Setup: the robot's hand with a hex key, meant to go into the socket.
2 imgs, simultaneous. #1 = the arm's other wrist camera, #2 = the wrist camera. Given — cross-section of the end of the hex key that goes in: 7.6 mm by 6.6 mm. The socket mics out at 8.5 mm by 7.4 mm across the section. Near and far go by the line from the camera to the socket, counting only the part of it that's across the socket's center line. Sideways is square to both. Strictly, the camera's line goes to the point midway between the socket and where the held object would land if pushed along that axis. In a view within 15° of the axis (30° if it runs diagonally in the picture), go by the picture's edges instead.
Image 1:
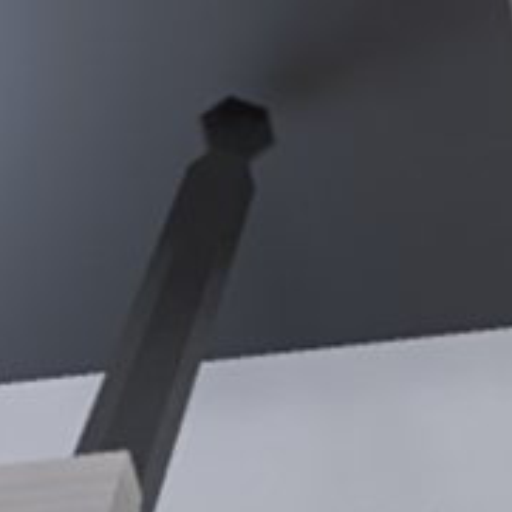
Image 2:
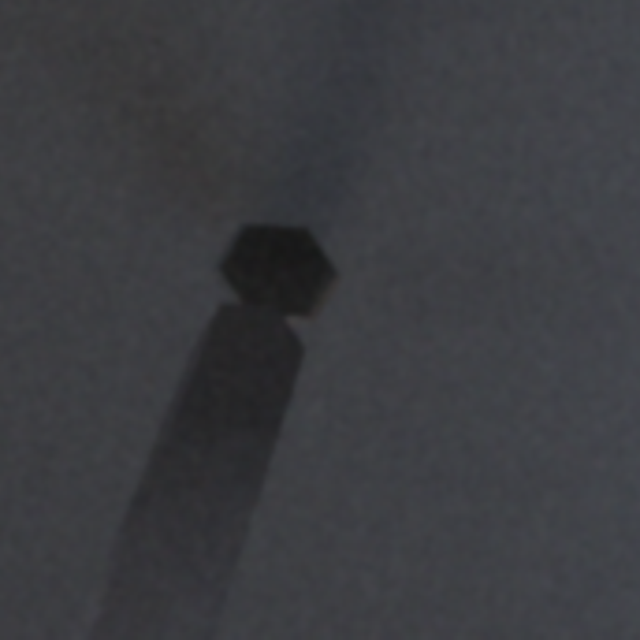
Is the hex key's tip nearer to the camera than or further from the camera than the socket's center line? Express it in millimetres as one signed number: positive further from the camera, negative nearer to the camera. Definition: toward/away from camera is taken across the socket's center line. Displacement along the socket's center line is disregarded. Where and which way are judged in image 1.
0
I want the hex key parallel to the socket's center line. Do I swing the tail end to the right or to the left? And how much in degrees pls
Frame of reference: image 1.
0.0°
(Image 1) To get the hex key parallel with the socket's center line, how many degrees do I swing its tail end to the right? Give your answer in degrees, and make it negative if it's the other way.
0.0
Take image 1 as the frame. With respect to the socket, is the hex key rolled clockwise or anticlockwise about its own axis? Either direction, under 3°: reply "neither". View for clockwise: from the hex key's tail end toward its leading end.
neither
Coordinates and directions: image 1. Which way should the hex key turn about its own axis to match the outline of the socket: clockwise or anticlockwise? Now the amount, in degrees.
0.0°
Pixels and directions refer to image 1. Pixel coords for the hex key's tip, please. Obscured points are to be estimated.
(222,175)
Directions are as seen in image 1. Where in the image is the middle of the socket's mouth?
(237,131)
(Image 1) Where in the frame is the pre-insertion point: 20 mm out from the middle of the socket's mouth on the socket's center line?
(199,237)
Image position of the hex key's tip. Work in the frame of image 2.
(251,343)
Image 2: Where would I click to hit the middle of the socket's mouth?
(276,274)
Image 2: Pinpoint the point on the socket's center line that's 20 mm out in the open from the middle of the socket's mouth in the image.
(216,443)
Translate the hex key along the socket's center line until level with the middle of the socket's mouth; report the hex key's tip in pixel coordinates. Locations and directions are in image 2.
(276,273)
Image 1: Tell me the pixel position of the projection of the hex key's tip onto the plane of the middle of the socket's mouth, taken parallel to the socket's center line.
(238,131)
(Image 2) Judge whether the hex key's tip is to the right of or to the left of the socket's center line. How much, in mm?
0 mm
